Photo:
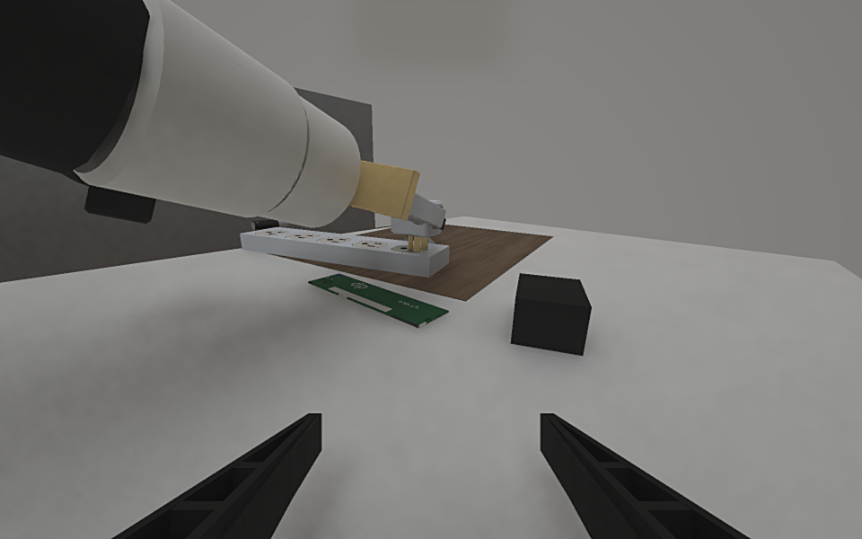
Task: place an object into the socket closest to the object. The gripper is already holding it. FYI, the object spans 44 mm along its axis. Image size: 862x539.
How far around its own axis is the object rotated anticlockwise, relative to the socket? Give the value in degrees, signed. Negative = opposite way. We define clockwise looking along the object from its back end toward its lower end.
-7
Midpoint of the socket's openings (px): [409, 248]
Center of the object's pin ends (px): [416, 250]
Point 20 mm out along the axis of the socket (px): [409, 227]
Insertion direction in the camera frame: [-0.02, 0.96, 0.29]
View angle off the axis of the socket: 77°
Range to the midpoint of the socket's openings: 29.8 cm
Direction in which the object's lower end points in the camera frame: [-0.03, 0.96, 0.28]
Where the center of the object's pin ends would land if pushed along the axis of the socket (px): [415, 251]
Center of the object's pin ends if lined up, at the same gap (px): [409, 247]
